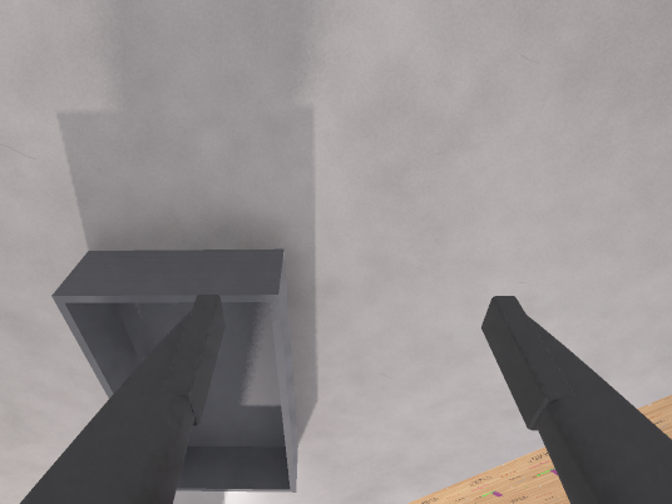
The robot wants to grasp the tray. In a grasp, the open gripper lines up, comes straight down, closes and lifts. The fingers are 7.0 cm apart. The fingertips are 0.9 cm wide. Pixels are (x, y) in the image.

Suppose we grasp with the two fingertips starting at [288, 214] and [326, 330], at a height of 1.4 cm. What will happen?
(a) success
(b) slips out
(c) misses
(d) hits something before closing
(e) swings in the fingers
c
